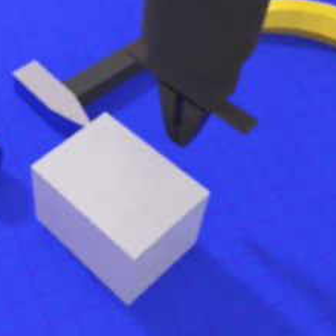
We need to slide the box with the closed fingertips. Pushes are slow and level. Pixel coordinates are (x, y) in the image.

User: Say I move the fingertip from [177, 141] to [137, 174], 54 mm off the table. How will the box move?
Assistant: It slides along with almost no turn.
